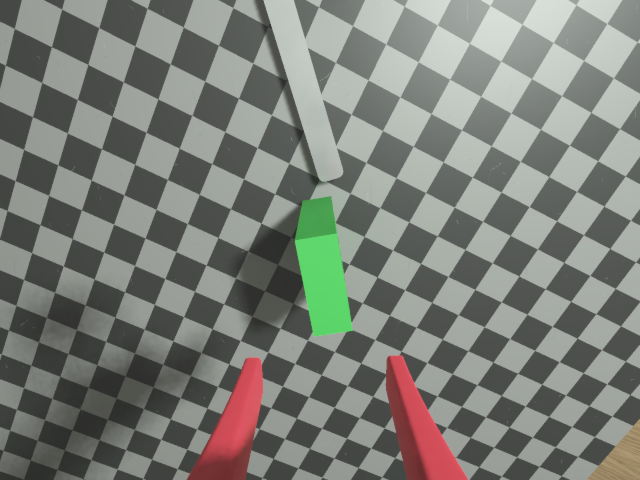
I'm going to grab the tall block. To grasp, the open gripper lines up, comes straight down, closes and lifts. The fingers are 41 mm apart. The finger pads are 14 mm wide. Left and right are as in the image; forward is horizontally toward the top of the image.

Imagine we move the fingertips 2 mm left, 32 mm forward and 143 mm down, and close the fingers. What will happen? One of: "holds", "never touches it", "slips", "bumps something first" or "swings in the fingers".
never touches it

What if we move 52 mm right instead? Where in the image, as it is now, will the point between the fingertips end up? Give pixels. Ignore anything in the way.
(480, 374)

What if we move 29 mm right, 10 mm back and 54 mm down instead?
(384, 321)

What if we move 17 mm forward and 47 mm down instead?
(323, 272)

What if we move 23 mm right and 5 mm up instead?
(397, 383)

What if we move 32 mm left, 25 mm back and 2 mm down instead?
(234, 431)

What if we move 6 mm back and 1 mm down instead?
(324, 388)

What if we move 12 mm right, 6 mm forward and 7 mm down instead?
(359, 346)

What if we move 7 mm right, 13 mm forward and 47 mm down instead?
(339, 282)
